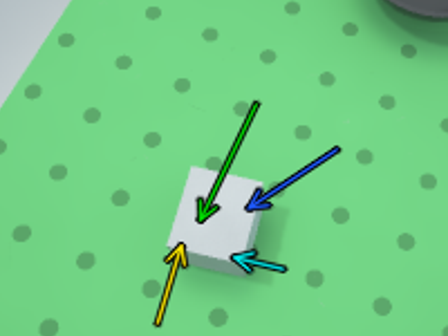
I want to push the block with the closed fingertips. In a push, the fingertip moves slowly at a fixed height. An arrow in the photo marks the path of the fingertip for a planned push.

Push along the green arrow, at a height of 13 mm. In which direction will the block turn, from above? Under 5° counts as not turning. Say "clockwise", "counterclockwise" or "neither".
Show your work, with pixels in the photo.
The push goes from (256, 103) to (200, 219).
In the photo, it goes mostly down.
The center of mass is at (218, 223).
The push's line passes left of the center of mass.
Pushing down, left of the center of mass, turns it counterclockwise.
Answer: counterclockwise
